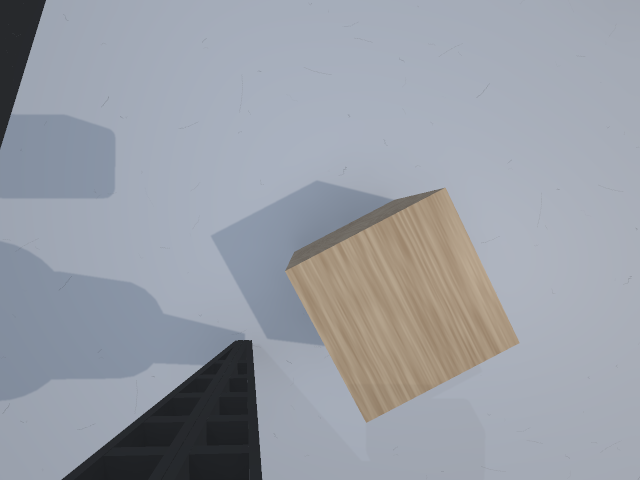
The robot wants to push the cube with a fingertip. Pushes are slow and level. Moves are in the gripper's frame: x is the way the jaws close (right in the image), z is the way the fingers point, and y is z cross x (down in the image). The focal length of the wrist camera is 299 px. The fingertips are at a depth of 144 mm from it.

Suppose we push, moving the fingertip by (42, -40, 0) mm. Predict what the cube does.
It slides, and turns clockwise by about 25° (seen from above).
